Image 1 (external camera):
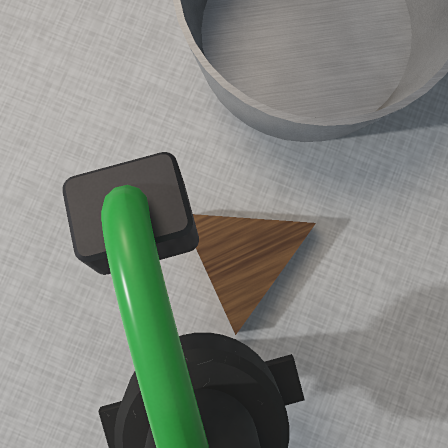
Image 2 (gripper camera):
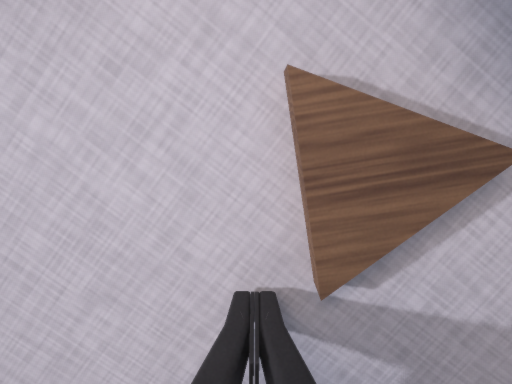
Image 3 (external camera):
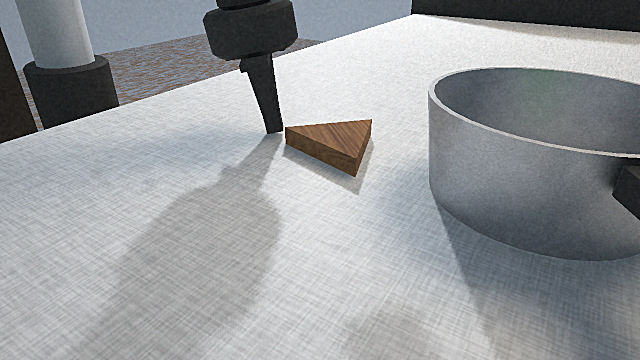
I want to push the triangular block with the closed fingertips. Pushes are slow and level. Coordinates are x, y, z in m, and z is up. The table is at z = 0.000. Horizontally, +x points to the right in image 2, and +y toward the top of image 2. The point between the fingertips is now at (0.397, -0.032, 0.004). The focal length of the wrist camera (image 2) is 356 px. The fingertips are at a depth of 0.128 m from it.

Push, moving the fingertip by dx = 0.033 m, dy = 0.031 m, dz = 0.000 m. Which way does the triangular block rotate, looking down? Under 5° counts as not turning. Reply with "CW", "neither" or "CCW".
CCW
